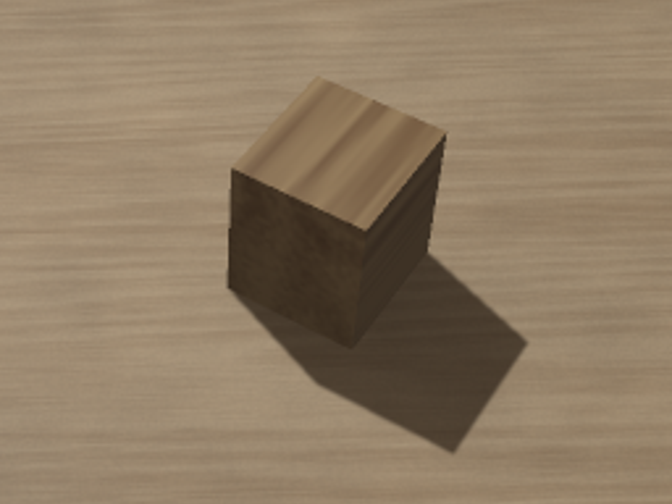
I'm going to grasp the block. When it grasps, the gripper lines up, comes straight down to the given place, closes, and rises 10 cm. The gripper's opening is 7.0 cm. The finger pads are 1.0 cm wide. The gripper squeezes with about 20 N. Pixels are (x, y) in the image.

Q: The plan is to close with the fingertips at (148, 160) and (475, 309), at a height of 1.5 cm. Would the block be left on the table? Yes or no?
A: No
